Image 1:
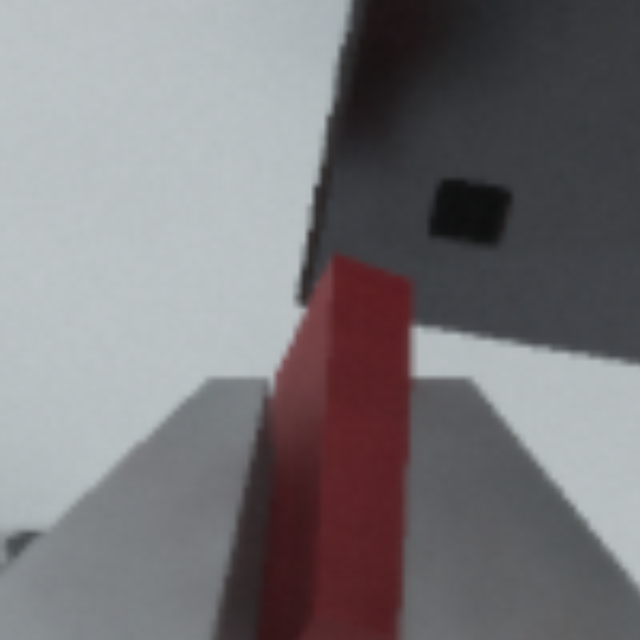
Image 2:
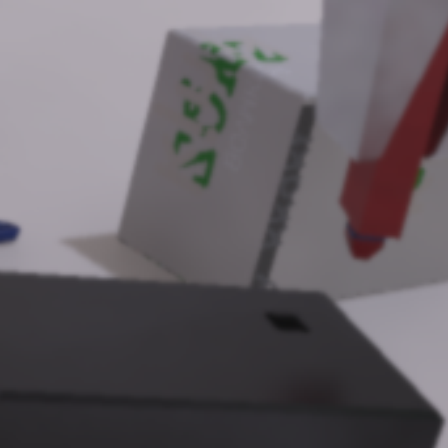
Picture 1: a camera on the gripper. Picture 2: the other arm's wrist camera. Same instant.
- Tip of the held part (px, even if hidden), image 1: (345, 282)
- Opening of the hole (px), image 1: (469, 214)
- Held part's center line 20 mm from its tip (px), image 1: (336, 473)
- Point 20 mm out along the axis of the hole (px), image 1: (461, 382)
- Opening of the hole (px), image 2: (287, 322)
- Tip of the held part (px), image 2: (359, 256)
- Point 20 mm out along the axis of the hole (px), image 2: (330, 181)
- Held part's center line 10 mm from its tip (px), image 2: (378, 186)
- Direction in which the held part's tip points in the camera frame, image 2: [-0.12, 0.87, 0.47]
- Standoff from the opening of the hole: 9.5 mm
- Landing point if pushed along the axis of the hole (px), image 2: (338, 320)
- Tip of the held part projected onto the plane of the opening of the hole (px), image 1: (355, 208)

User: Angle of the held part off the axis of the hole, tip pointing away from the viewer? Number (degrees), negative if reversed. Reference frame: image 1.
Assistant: 0

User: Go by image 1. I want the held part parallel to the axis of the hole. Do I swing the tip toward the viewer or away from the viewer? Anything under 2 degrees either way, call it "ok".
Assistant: ok

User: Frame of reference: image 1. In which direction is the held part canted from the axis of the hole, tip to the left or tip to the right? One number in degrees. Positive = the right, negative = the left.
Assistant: -3

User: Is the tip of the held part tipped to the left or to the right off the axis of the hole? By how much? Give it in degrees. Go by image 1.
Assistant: 3 degrees left

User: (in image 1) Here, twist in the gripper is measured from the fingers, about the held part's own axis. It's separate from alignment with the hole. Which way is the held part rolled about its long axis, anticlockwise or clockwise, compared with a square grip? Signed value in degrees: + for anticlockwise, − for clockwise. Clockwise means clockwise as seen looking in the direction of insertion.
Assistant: -23

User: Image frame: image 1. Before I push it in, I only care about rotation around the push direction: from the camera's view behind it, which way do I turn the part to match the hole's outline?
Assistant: Counterclockwise

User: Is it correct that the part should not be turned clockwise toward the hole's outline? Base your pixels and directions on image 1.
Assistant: Yes
